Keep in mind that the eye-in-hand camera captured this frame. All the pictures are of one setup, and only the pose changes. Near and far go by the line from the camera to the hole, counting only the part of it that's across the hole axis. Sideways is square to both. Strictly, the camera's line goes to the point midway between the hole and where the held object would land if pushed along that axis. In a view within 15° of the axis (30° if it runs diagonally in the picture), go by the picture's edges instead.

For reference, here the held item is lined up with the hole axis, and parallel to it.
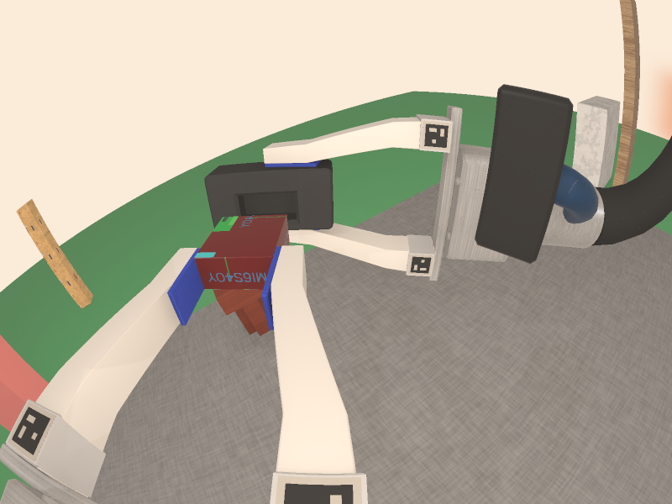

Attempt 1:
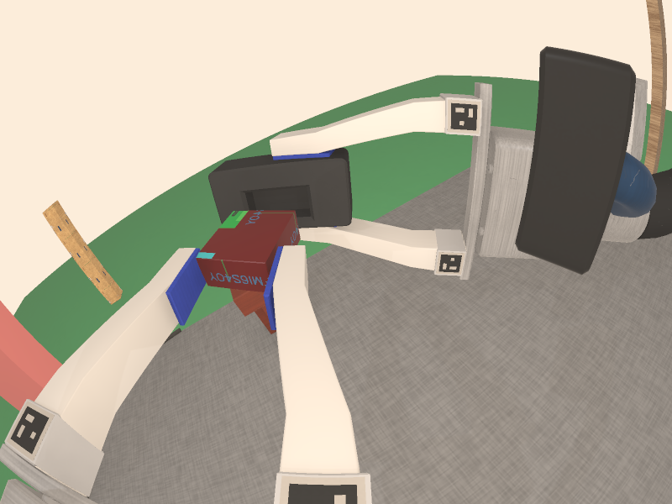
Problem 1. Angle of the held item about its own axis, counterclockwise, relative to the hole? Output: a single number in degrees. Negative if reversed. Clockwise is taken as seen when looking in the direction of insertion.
-1
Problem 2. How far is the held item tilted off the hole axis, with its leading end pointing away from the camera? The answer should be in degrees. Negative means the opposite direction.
-7
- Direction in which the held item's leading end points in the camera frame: [0.19, -0.61, 0.77]

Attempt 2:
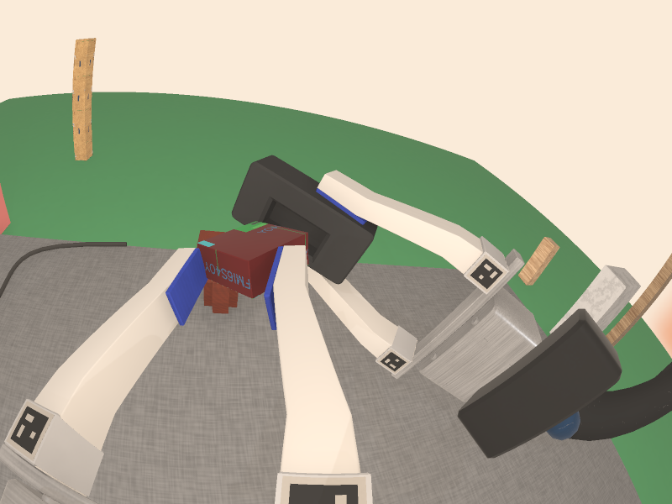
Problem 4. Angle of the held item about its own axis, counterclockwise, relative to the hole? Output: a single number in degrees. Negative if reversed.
30
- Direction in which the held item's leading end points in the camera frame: [0.50, -0.32, 0.80]

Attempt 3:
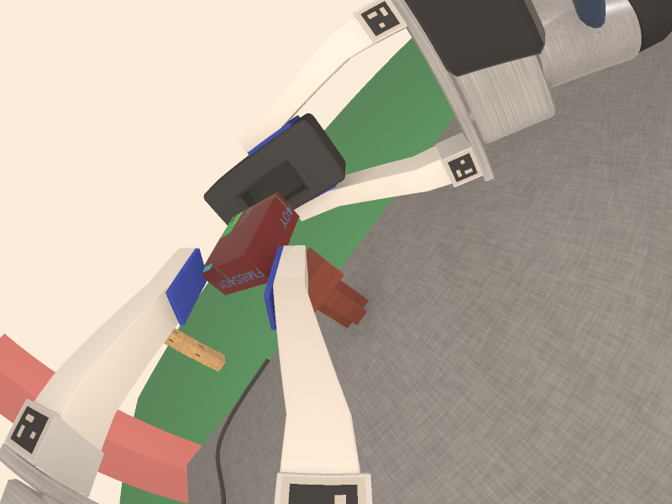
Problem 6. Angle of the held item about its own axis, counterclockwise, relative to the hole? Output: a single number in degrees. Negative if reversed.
0
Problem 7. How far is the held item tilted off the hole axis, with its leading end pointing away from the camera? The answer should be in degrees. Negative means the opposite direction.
-15
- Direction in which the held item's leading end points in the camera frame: [0.19, -0.73, 0.65]

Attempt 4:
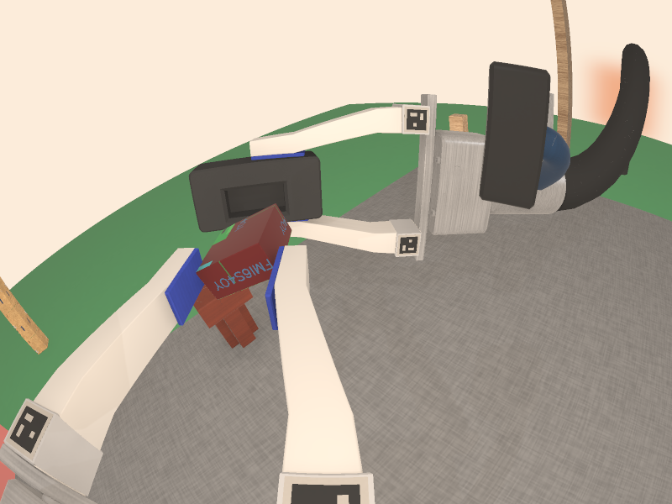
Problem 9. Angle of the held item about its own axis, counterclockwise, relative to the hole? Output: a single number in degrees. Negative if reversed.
24
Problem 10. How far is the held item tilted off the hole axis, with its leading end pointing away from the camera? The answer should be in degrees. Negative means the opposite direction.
-6
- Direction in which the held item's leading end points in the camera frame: [0.00, -0.53, 0.85]

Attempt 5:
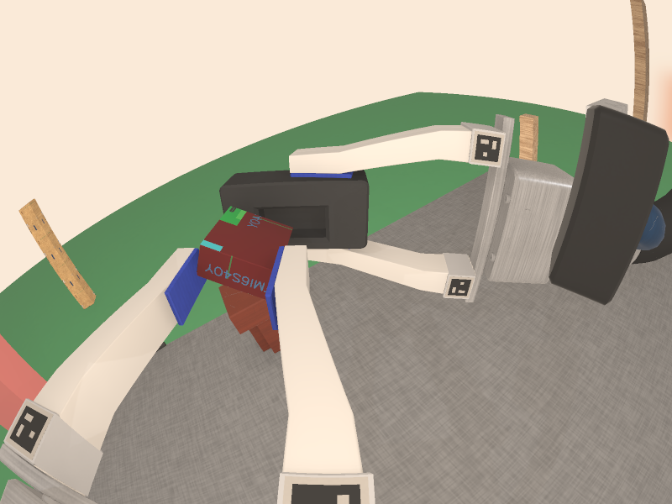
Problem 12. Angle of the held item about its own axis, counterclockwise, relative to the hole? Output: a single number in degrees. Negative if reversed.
-22
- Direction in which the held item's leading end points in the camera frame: [0.03, -0.53, 0.85]

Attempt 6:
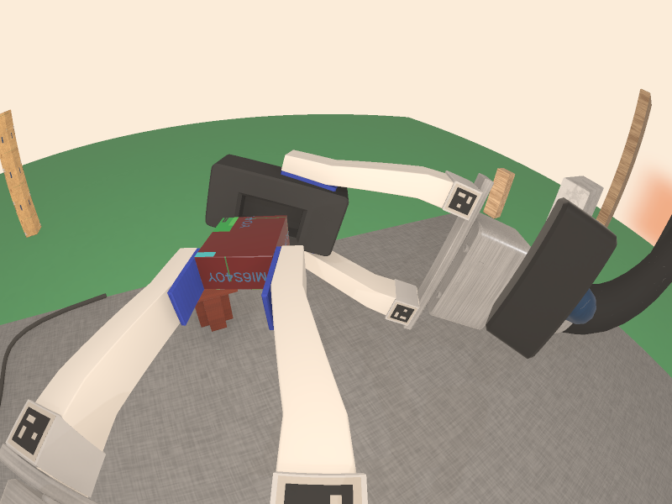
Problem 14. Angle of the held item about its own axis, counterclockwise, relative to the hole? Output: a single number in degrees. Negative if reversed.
18
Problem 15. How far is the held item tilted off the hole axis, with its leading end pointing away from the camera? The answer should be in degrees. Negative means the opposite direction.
1
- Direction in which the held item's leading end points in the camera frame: [0.00, -0.51, 0.86]

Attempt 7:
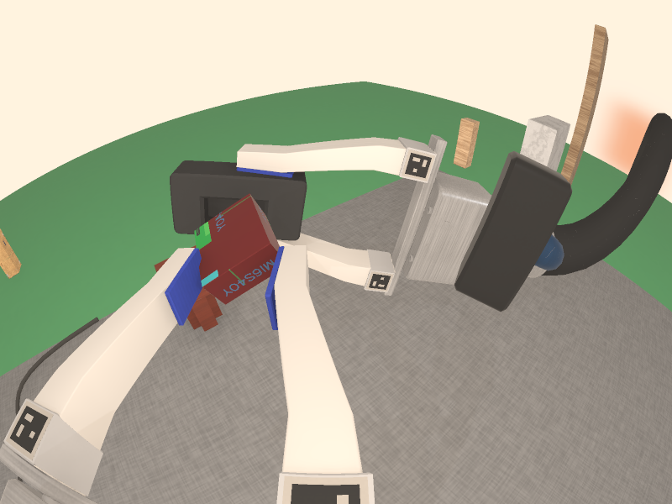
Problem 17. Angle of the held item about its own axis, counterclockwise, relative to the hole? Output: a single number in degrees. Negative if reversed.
34
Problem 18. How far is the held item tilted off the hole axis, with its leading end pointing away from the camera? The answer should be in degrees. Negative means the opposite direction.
-1
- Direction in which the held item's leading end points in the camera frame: [-0.42, -0.64, 0.64]
